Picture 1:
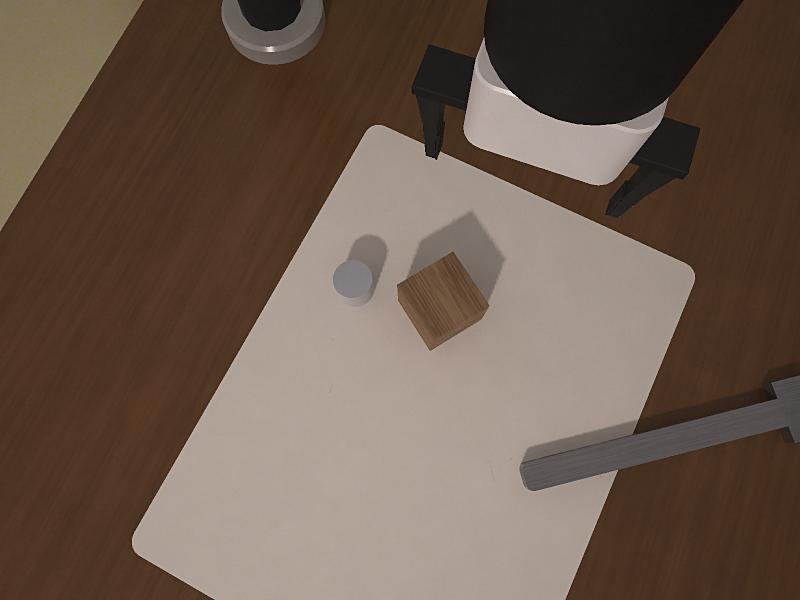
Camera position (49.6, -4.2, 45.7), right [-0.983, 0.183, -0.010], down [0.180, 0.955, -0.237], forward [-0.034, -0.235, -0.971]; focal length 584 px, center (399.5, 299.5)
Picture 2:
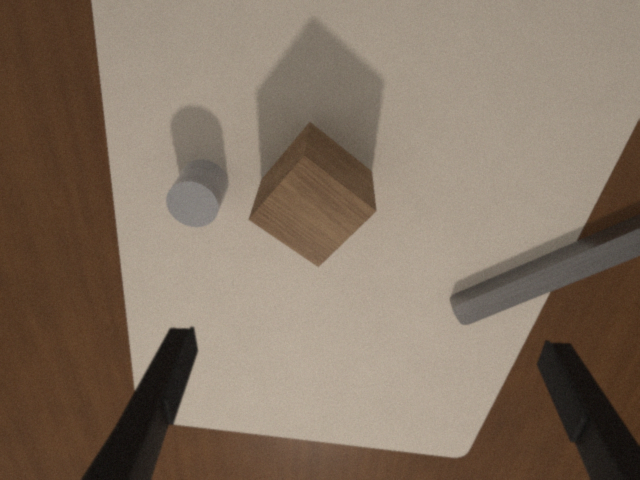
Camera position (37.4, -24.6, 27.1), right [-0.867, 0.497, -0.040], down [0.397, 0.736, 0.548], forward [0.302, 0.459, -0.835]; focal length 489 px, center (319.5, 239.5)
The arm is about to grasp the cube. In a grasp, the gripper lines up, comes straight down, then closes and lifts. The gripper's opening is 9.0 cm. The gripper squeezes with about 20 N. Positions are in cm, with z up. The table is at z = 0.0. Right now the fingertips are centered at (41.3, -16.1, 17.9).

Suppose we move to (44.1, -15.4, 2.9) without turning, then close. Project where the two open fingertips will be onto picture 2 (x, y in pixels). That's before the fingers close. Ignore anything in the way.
(232, 166) and (398, 171)

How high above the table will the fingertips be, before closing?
2.9 cm

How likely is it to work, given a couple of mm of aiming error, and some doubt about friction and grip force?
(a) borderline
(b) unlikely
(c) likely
b
